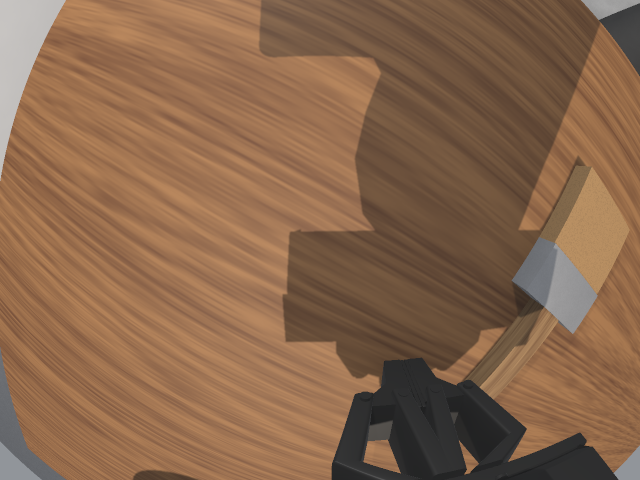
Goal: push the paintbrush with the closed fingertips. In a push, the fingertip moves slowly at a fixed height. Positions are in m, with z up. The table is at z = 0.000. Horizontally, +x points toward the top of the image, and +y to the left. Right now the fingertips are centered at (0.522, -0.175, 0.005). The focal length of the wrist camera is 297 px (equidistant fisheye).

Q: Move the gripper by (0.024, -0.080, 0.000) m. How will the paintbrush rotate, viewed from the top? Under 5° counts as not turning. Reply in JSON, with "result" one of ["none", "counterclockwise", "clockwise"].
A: {"result": "counterclockwise"}

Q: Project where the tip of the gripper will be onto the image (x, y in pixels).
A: (541, 321)

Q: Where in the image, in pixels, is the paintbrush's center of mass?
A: (550, 302)

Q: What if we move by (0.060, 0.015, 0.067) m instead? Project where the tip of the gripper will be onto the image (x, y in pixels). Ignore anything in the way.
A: (441, 359)

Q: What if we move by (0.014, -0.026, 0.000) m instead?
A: (454, 350)
